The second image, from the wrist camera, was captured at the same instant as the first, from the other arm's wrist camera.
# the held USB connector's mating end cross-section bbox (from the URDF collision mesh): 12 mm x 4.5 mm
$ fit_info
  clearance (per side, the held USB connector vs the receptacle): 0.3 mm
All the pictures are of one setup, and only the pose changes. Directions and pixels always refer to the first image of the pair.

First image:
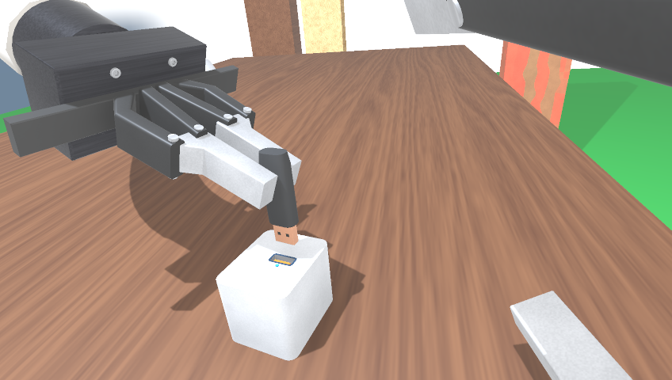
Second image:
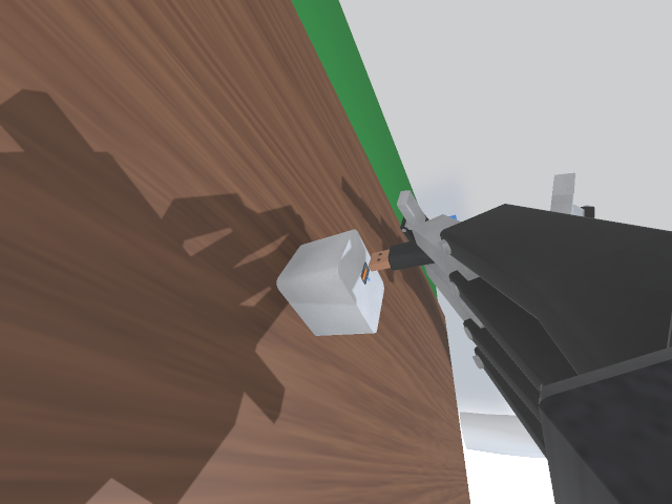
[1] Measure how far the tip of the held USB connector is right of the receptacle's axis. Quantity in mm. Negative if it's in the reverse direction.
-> 3.9

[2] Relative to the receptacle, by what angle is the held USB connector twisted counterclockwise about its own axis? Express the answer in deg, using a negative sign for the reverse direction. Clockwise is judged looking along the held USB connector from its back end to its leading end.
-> -2

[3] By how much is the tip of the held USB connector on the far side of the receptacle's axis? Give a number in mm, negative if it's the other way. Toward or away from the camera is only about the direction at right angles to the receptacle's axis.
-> 5.9

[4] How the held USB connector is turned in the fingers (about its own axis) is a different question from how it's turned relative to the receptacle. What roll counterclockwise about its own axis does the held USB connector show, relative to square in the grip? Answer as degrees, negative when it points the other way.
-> 3

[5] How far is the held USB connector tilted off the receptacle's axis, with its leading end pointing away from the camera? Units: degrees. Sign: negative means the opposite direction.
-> 0

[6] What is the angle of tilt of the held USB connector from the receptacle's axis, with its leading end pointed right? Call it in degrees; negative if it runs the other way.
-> 0
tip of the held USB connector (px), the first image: x=287, y=241

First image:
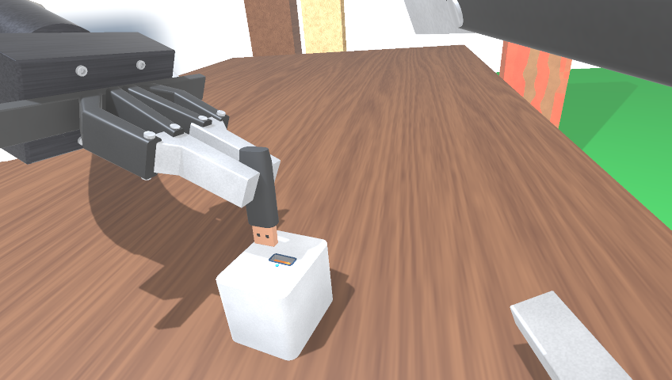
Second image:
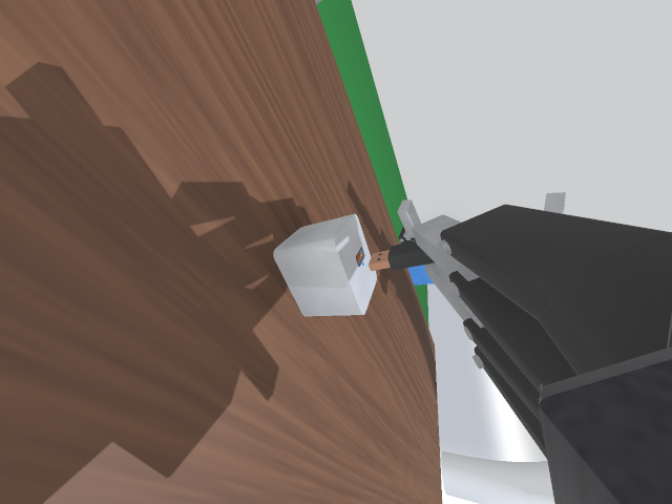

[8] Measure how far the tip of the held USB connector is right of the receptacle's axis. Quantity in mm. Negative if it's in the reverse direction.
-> -6.8

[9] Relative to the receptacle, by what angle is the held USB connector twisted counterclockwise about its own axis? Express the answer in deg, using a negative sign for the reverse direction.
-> 3

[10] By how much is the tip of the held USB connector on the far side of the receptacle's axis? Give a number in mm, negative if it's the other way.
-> 4.8

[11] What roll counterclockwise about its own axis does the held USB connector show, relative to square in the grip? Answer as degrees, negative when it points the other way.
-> 0

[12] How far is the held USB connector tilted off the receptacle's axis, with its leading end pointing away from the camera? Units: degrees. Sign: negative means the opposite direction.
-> -3

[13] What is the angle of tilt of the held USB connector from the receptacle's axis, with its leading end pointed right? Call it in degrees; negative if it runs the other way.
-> -3
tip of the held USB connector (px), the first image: x=266, y=243
